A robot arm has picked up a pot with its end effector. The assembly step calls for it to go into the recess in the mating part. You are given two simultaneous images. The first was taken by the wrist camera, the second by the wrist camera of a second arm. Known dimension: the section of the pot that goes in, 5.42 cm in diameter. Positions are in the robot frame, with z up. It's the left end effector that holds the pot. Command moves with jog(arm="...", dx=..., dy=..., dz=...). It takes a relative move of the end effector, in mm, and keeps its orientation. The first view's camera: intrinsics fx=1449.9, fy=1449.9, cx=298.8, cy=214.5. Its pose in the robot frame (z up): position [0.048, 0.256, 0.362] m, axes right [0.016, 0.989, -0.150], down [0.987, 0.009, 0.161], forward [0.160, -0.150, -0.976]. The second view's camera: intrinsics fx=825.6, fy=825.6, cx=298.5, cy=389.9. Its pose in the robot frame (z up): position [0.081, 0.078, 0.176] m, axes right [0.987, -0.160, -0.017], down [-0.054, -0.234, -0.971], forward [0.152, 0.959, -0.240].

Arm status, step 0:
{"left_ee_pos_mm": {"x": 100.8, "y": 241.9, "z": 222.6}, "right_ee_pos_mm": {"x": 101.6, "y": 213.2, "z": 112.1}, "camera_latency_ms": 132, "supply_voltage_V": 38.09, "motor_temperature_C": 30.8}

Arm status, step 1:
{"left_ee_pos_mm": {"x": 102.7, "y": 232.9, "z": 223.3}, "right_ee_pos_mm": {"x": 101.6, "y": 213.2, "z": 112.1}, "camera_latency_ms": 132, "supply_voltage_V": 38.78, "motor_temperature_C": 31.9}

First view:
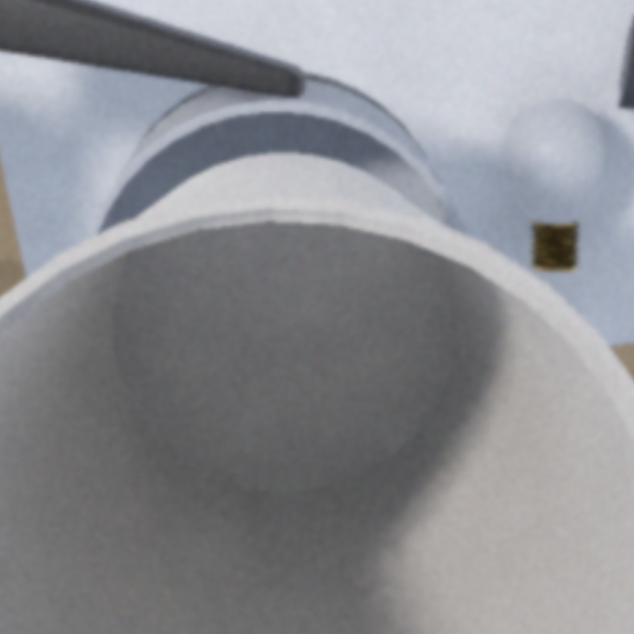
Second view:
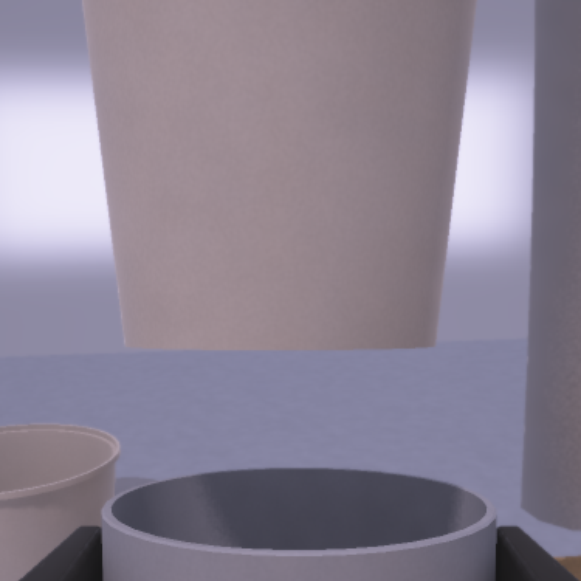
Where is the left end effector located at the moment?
{"x": 102.7, "y": 232.9, "z": 223.3}

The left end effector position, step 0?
{"x": 100.8, "y": 241.9, "z": 222.6}

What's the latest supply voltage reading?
38.78 V
